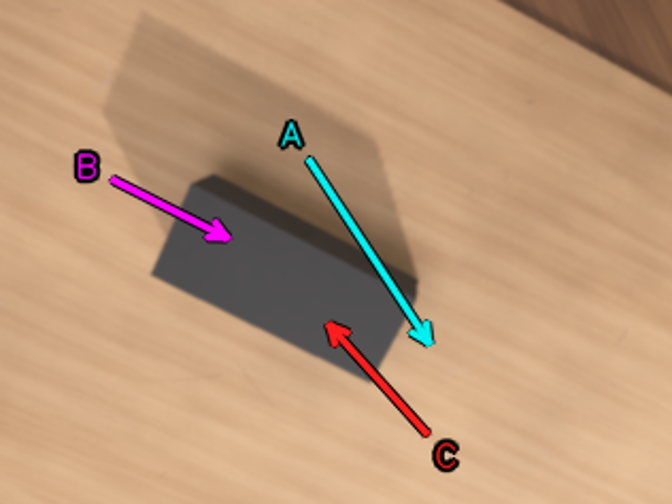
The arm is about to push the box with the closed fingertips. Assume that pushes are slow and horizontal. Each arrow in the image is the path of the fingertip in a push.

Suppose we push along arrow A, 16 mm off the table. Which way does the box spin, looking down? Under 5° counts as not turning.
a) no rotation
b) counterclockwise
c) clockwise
c
